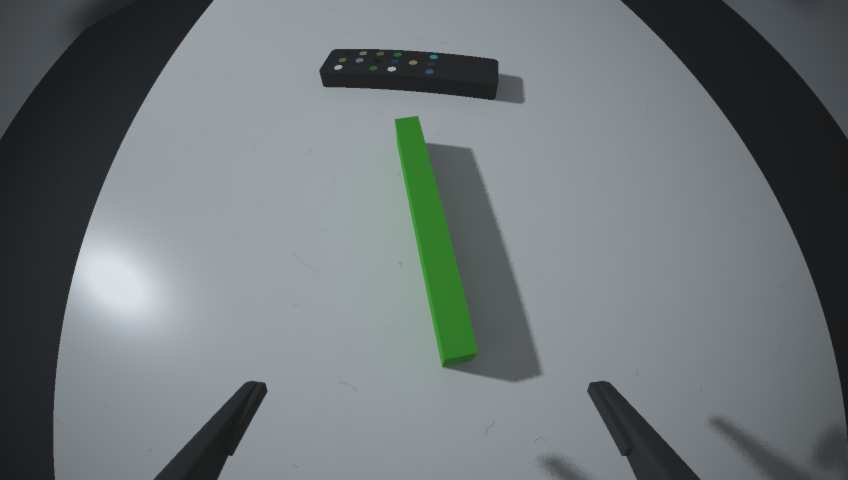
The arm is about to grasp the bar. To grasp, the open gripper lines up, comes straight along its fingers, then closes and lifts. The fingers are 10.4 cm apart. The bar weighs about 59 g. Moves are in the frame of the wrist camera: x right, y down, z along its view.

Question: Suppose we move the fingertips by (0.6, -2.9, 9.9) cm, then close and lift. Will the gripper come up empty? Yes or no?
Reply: No
